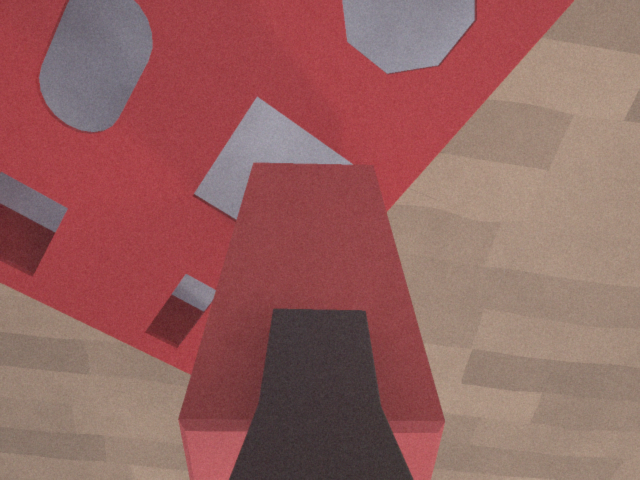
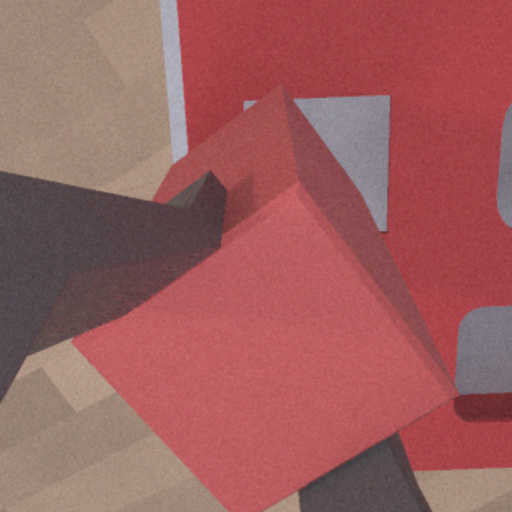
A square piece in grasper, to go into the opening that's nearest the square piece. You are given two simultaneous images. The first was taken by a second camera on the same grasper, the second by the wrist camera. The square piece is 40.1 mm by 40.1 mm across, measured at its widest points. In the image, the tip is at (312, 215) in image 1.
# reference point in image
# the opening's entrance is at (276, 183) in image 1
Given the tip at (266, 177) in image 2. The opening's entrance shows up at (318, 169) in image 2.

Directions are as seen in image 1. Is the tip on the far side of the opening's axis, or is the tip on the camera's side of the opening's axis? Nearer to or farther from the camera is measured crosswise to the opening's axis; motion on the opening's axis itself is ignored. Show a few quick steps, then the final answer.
Image 1: tip at (312, 215), opening at (276, 183)
Image 2: tip at (266, 177), opening at (318, 169)
Let g be the gap along the axis, d the offset away from image 1's camera, and s the offset to the right in image 1
s ≈ 14.1 mm
In image 1 it looks 8.2 mm out along the axis: 0.4 g + 0.91 d - 0.09 s = 8.2
In image 2 it looks -3.2 mm out along the axis: 0.29 g - 0.94 d + 0.16 s = -3.2
Solving: g = 6.2 mm, d = 7.7 mm
Final answer: far side
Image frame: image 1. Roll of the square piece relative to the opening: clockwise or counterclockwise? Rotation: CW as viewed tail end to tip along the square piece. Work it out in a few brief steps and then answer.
Across its tip, its midline runs from (259, 214) to (365, 216)
Matched to the opening, that would run from (268, 186) to (353, 241)
So it's rolled about 35° counterclockwise
Final answer: counterclockwise
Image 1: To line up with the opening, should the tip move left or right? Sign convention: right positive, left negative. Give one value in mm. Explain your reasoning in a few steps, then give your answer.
Tip at (312, 215), opening at (276, 183)
Gap along the axis ≈ 6.3 mm
Pushed straight in, it lands at (312, 207)
Its miss has a component of 38.8 px right
Scale that way ≈ 2.75 px/mm
Offset = 38.8 / 2.75 = 14.1 mm
Final answer: -14.1
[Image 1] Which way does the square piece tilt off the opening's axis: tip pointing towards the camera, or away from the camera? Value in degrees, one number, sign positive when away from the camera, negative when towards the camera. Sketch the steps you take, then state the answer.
Tip at (312, 215)
50 mm back along its center line: (311, 303)
If it were straight, that would be at (310, 299)
The difference has a component of 3.8 px away from the camera
At about 3.03 px/mm, that's 3.8 / 3.03 = 1.3 mm
Its tail end leans asin(1.3 / 50) = 1° that way, so its tip points towards the camera
Final answer: -1
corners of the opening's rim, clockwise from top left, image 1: (257, 96), (362, 171), (292, 256), (192, 196)
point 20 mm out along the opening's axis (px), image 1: (271, 207)
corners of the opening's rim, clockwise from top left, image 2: (243, 101), (391, 95), (387, 233), (249, 239)
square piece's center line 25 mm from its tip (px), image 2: (266, 203)
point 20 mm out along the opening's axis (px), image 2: (325, 189)
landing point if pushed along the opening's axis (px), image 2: (265, 172)
